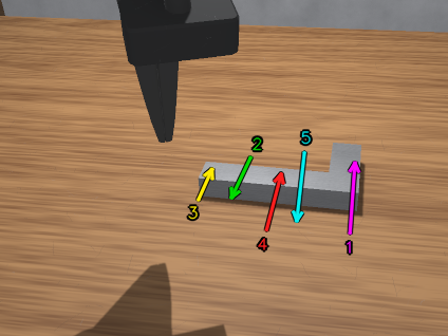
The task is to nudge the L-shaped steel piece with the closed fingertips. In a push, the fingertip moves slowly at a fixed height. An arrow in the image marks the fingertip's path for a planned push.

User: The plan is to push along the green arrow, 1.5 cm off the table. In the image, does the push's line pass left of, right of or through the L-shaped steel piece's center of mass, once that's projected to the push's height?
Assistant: Left of it

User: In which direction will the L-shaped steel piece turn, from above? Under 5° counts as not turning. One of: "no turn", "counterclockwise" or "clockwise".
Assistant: counterclockwise
